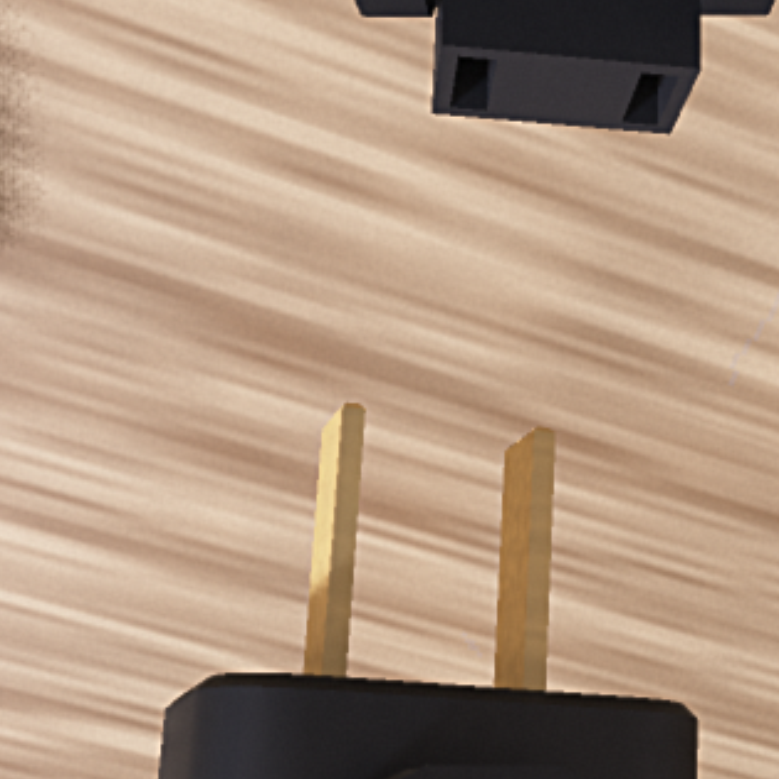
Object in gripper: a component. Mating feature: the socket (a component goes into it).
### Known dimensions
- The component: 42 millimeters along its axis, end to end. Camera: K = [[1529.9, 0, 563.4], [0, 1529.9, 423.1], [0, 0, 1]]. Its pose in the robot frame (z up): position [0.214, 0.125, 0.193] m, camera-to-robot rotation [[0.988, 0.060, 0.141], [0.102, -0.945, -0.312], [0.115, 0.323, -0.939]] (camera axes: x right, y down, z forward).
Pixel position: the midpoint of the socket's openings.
(562, 92)
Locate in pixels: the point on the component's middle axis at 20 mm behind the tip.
(420, 733)
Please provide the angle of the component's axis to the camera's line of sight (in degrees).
75 degrees
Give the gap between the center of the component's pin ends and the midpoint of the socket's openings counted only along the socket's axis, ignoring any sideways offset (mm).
25.0 mm
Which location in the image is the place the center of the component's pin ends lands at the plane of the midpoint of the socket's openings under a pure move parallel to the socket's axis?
(453, 84)
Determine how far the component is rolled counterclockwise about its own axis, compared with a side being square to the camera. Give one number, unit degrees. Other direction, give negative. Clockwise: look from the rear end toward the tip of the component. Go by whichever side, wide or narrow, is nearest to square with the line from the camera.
-14
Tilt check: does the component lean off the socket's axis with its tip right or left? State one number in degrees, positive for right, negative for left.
1
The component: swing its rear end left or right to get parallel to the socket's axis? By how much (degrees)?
Right, 1 degree
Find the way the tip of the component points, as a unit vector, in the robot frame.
[0.01, 0.83, -0.55]
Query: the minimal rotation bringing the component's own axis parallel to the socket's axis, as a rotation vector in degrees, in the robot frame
[-1, 0, 1]
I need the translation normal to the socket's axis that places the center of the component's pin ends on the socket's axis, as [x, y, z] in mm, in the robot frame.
[7.7, 0.2, 0.3]
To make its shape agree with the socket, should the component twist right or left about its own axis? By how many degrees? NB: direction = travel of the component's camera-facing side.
Left, 11 degrees
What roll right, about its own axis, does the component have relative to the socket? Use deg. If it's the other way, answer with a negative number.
11
